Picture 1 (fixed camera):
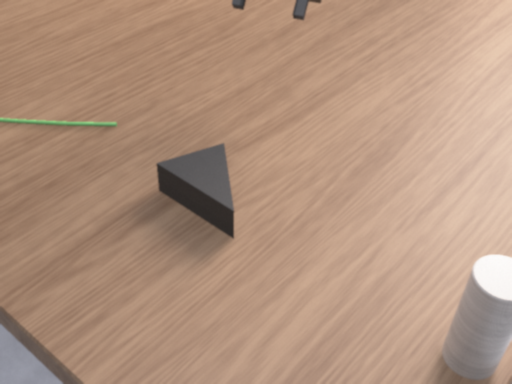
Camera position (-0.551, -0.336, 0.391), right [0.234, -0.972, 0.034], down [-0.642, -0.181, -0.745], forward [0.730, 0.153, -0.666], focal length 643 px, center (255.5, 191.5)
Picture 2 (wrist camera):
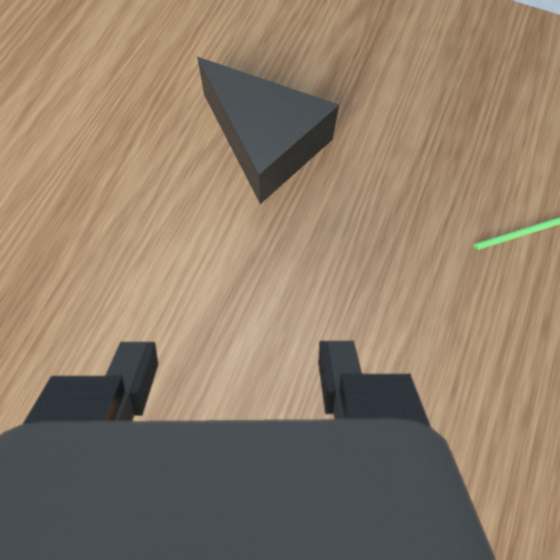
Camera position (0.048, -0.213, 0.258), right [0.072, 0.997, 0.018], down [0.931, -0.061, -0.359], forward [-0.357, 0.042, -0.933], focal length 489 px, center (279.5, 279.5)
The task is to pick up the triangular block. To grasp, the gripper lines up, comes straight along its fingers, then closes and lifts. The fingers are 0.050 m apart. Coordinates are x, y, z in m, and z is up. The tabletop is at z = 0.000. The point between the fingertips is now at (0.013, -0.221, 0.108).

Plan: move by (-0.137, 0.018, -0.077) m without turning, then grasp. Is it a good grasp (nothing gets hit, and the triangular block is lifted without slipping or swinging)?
No.
